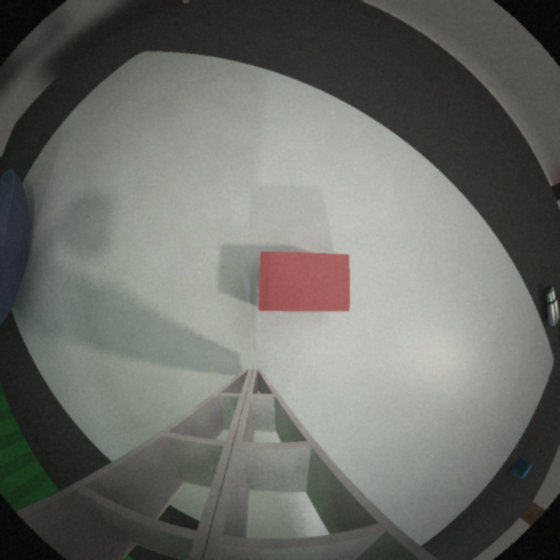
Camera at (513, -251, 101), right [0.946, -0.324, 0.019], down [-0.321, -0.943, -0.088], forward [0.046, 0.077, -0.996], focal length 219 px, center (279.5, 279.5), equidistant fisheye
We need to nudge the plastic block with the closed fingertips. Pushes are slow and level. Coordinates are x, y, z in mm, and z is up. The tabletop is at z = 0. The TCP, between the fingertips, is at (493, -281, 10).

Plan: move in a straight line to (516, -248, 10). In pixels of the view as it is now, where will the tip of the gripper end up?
(280, 291)

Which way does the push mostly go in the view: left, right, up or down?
up

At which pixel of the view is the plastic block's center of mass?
(302, 283)

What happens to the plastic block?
It slides, and turns clockwise by about 20° (seen from above).

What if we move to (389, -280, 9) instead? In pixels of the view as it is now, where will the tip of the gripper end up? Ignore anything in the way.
(97, 406)

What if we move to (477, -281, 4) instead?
(223, 383)
